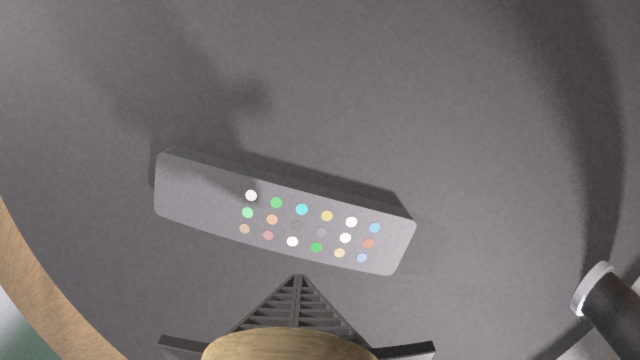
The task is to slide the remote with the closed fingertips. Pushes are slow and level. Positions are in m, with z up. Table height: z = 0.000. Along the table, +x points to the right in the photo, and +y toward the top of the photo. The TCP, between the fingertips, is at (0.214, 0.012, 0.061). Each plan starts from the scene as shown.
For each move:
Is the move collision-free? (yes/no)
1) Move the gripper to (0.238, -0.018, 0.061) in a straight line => yes
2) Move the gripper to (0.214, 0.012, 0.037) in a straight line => yes
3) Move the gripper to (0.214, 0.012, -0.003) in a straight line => no
